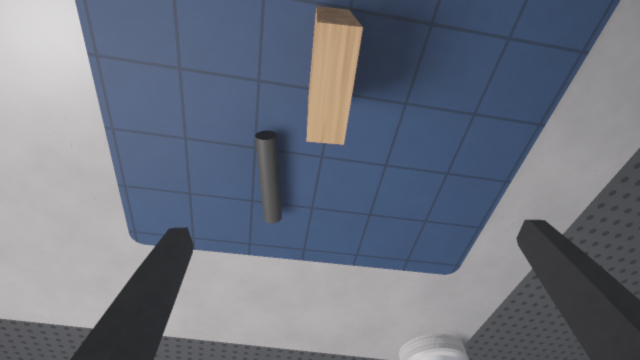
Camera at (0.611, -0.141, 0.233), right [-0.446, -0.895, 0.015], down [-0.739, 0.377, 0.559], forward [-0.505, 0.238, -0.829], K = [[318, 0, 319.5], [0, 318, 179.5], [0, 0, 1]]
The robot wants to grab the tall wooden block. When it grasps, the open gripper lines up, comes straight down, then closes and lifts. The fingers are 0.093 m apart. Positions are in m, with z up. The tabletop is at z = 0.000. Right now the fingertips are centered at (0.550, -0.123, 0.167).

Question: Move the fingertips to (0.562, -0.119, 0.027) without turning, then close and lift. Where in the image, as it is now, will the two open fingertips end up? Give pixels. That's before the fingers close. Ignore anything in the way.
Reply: (244, 70) and (391, 67)

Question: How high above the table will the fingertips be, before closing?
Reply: 0.027 m

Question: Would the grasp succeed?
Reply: Yes.
